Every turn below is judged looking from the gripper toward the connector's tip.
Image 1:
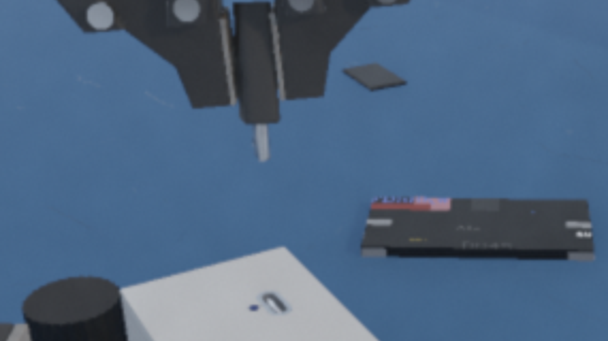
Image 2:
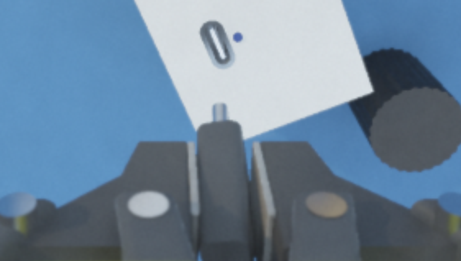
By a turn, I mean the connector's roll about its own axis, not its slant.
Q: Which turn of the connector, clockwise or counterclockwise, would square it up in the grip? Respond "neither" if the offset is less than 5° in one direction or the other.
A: clockwise
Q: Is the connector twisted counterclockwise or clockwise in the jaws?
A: counterclockwise
